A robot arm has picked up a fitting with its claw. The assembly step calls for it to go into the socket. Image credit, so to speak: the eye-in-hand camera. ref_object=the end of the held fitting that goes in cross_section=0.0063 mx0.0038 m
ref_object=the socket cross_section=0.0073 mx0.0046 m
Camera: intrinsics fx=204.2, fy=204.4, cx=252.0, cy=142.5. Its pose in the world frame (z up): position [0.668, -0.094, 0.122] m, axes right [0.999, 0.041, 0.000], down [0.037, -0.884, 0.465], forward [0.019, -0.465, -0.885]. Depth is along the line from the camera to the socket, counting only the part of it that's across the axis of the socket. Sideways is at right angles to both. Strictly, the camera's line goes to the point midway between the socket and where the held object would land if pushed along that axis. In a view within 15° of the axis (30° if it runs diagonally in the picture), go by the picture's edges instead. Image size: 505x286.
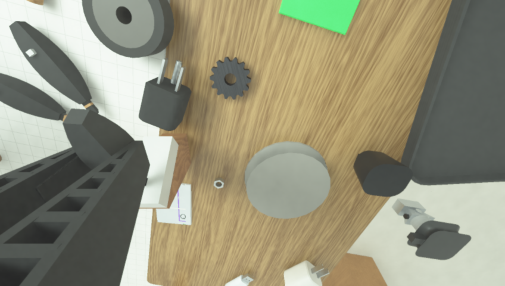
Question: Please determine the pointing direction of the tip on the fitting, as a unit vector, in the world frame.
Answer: [-0.07, -0.86, -0.51]

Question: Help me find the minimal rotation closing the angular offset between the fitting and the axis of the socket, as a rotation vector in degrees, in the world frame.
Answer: [4, -3, 5]

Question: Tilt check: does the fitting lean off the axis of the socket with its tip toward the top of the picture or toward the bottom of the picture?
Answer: down

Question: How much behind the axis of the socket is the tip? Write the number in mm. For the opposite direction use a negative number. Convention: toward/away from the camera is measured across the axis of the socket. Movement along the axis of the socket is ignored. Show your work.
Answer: Tip at [143, 184], socket at [143, 182]
Gap along the axis ≈ 0.4 mm
Pushed straight in, it lands at [144, 184]
Its miss has a component of 1.8 px toward the viewer
Scale that way ≈ 1.33 px/mm
Offset = 1.8 / 1.33 = 1.4 mm
Answer: -1.4

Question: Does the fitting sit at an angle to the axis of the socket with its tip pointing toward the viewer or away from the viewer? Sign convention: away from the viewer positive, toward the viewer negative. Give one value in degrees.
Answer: 3

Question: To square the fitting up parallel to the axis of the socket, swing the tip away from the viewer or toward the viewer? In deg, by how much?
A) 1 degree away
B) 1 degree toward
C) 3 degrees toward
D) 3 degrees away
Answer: C
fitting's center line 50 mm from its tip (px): [106, 146]
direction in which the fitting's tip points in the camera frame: [-0.11, 0.52, 0.85]
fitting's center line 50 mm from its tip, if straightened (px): [91, 153]
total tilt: 7 degrees
